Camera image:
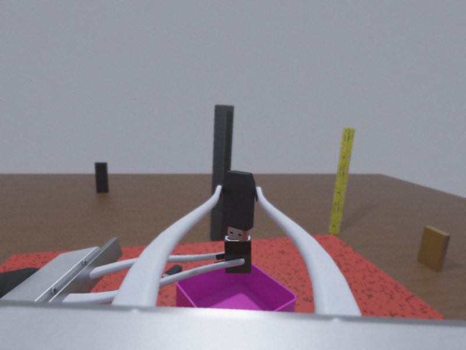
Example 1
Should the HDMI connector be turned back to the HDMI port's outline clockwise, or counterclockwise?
counterclockwise

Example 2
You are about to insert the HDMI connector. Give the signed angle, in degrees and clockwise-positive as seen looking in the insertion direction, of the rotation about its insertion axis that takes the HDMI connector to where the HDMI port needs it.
-29°

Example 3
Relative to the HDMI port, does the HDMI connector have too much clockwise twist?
Yes.

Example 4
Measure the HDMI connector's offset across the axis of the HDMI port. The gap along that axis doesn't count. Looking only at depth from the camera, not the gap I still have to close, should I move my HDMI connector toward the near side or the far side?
Toward the far side.

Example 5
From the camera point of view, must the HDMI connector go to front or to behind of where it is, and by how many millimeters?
To behind, 6 mm

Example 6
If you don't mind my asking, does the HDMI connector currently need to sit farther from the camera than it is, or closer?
farther

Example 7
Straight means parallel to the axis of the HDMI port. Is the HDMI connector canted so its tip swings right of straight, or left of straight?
Left
